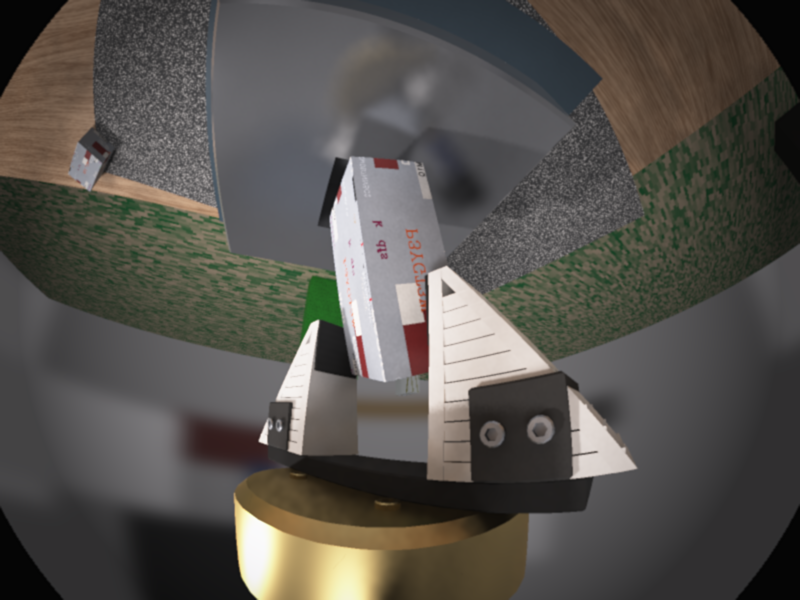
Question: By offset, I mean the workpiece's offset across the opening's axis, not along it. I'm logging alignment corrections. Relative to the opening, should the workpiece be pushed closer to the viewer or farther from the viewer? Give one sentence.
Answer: It should be pushed farther from the viewer.
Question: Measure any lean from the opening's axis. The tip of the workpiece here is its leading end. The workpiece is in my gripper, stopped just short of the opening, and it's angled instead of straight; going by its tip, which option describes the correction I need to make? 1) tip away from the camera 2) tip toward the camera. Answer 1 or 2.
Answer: 1
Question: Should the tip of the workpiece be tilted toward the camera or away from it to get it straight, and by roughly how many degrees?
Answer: Away from the camera, 15°
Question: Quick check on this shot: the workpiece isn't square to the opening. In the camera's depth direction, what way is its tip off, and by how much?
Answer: Toward the camera, 15°
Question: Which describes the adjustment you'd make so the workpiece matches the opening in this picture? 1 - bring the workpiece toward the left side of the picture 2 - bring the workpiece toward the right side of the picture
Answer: 1
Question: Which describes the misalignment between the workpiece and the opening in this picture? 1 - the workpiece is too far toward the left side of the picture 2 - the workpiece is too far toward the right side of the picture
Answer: 2
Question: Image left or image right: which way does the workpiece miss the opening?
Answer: Image right
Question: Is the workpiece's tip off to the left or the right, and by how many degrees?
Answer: The left, 13°
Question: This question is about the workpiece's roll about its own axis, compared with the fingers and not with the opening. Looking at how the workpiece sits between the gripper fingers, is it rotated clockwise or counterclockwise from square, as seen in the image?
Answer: Counterclockwise
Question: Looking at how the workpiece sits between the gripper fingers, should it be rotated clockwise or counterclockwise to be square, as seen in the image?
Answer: Clockwise
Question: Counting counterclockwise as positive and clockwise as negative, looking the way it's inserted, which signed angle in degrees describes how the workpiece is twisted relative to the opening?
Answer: 2°
